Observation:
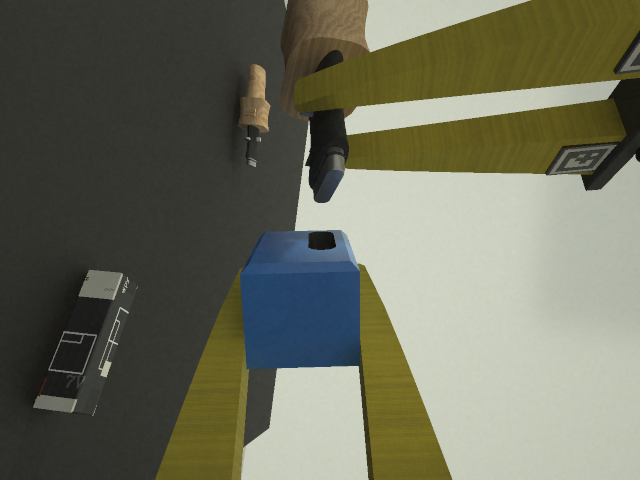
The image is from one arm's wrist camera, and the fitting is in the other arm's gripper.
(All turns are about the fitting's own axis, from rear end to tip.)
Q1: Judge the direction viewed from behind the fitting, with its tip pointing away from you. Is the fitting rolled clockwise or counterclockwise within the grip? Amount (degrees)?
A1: 23° counterclockwise
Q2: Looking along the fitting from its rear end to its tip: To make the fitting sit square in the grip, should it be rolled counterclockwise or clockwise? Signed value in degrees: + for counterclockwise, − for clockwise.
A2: -23
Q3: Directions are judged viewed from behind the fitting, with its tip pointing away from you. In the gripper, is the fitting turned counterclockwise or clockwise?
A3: Counterclockwise
